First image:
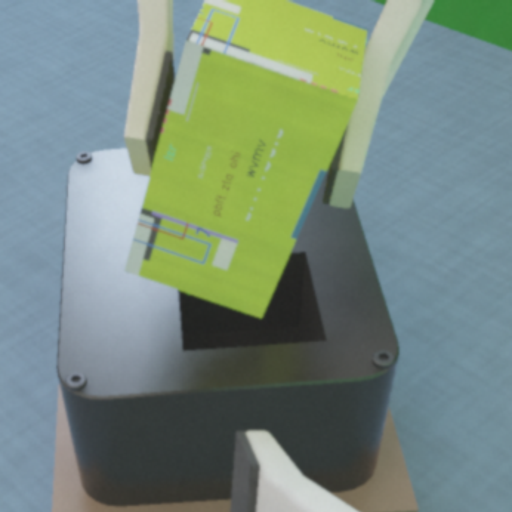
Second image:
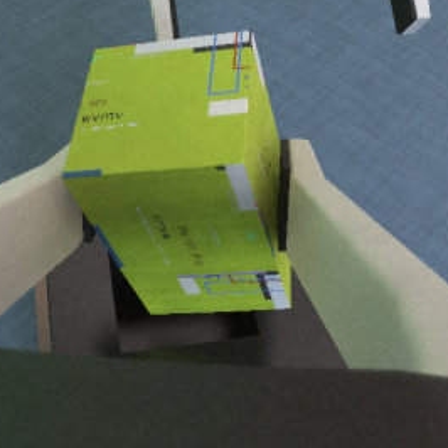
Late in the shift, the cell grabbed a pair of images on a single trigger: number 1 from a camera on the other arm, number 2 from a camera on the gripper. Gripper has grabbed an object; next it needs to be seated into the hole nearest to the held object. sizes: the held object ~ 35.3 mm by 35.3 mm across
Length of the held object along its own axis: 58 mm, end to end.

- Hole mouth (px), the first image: x=247, y=299
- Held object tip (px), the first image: x=205, y=254
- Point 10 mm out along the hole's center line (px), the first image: x=247, y=269
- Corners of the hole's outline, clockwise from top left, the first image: x=175, y=261, x=305, y=251, x=326, y=340, x=182, y=351
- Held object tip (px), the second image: x=223, y=250
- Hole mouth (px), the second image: x=179, y=285
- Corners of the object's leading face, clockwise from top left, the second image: x=165, y=199, x=291, y=190, x=290, y=308, x=150, y=314
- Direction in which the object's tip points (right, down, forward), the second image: [0.15, 0.62, 0.77]
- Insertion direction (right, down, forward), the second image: [-0.15, 0.67, 0.73]
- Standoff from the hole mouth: 15.4 mm
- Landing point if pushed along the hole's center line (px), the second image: x=218, y=282
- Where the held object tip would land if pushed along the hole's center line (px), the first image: x=206, y=300

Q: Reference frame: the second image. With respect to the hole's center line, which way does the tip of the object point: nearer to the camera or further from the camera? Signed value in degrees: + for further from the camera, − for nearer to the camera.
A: 4

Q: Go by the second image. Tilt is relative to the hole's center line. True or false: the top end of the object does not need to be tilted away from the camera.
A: False

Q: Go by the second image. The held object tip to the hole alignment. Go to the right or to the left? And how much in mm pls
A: Left, 10.6 mm

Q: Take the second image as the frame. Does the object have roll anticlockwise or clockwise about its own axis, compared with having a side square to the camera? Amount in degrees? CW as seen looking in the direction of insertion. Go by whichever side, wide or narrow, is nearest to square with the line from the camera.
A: Clockwise, 23°

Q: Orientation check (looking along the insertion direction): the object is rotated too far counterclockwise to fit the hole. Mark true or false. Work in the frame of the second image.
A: False

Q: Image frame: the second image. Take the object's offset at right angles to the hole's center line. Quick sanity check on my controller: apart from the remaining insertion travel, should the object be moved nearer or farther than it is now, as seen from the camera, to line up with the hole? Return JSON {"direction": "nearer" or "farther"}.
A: {"direction": "nearer"}

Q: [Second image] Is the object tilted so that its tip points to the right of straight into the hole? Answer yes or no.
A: yes

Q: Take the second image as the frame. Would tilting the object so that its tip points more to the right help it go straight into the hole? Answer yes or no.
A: no

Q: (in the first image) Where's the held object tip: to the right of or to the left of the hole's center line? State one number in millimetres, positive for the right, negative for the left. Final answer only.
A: -10.8

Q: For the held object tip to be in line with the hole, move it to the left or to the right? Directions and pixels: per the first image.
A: Right
